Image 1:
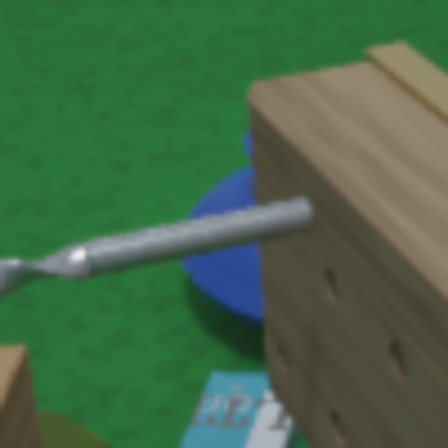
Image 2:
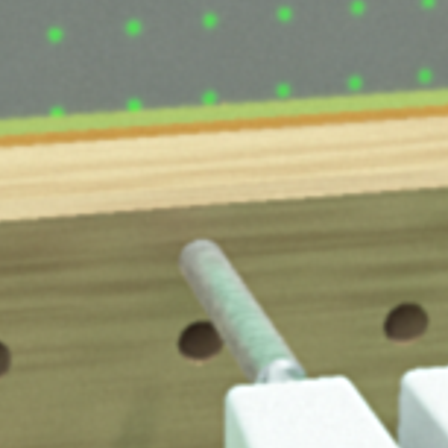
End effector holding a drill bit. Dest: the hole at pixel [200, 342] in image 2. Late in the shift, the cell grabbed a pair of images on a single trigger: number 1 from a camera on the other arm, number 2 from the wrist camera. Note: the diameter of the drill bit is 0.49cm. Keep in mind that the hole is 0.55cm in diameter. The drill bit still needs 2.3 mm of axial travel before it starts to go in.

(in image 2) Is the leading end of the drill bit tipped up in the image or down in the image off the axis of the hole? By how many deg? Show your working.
Leading end at [199, 259]
30 mm back along its center line: [274, 374]
If it were straight, that would be at [276, 373]
The difference has a component of 0.9 px down in the image
At about 9.72 px/mm, that's 0.9 / 9.72 = 0.1 mm
Its rear end leans asin(0.1 / 30) = 0° that way
=> 0°

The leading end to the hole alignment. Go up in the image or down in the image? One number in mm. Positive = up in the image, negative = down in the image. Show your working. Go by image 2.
Leading end at [199, 259], hole at [200, 342]
Gap along the axis ≈ 2.3 mm
Pushed straight in, it lands at [194, 251]
Its miss has a component of 91.0 px up in the image
Scale that way ≈ 8.17 px/mm
Offset = 91.0 / 8.17 = 11.1 mm
=> -11.1
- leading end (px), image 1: [309, 214]
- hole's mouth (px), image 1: [330, 284]
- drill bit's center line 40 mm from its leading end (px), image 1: [30, 272]
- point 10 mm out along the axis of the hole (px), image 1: [265, 298]
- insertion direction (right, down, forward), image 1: [0.93, -0.23, 0.27]
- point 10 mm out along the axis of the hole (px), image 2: [223, 379]
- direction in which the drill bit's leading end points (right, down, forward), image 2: [-0.15, -0.31, 0.94]
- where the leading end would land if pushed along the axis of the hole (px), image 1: [325, 211]
